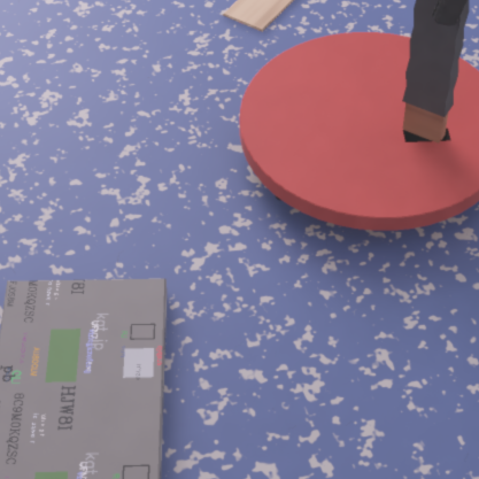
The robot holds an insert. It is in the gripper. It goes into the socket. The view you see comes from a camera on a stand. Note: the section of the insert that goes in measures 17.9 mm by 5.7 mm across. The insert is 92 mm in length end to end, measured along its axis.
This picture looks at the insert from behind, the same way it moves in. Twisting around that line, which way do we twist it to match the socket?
Counterclockwise.
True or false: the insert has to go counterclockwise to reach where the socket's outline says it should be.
True.
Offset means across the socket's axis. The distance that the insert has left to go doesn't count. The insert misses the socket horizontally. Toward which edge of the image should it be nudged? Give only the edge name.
right
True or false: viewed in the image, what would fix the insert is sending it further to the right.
True
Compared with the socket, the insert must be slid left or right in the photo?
Right
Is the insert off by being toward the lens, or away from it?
Away from the lens, 1 mm.
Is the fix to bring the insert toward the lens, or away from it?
Toward the lens, 1 mm.
